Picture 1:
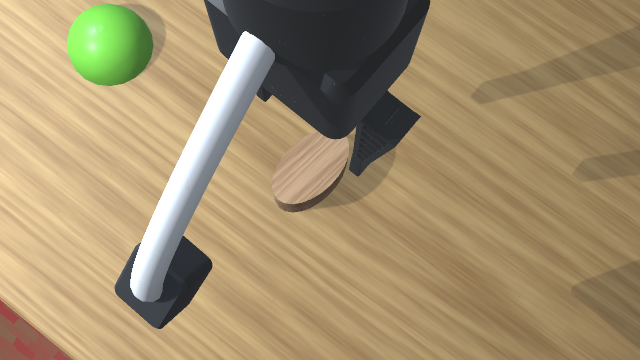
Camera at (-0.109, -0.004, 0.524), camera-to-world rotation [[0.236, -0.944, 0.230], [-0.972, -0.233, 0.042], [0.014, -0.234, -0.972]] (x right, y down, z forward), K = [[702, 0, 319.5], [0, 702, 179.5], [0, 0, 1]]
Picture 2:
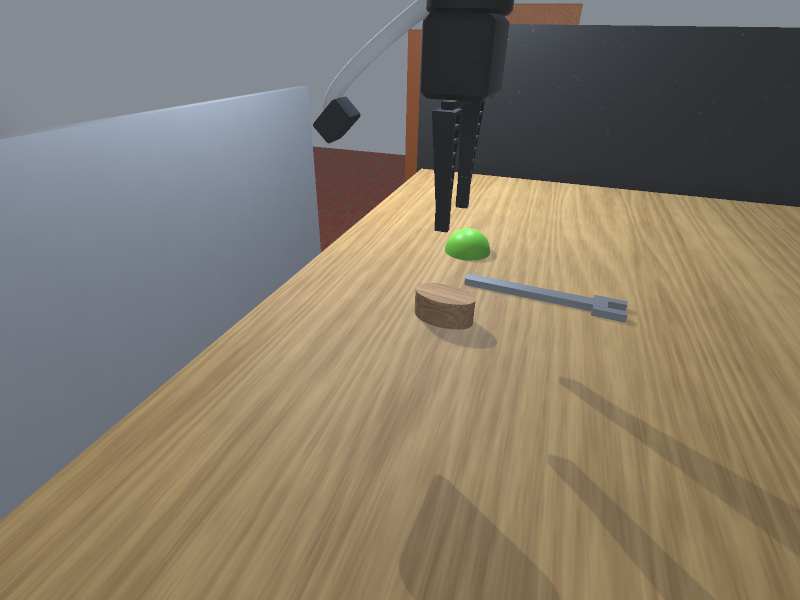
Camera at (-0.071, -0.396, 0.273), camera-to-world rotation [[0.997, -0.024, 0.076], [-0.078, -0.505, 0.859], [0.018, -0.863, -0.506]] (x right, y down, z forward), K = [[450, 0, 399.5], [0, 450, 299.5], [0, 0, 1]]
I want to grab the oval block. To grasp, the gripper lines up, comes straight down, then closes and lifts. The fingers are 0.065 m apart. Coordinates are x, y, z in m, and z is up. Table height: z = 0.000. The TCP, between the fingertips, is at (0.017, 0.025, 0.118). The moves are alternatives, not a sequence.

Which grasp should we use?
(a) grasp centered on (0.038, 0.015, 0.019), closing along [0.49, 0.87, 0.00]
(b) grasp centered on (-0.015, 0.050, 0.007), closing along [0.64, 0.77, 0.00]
(a)

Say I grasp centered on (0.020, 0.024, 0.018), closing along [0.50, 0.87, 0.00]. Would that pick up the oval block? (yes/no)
yes

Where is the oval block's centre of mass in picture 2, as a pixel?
(444, 305)

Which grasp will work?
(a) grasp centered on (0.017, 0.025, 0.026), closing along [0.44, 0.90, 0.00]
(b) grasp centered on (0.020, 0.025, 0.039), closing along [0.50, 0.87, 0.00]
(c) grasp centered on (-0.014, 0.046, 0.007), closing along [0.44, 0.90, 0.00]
(a)

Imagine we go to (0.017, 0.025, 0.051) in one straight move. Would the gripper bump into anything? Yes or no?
No

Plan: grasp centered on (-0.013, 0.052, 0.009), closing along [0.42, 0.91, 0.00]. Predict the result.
A finger catches its edge, and pushes it aside.

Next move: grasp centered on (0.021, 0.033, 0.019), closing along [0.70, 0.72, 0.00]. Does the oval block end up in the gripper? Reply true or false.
true

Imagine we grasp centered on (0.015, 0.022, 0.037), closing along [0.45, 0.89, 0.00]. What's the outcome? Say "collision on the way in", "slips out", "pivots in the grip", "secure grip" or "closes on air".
closes on air

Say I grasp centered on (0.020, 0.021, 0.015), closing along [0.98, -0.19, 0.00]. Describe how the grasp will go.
A finger hits the oval block on the way in.

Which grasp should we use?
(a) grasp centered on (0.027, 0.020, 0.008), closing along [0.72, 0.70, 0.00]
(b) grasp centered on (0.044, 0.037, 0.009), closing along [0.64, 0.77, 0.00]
(a)
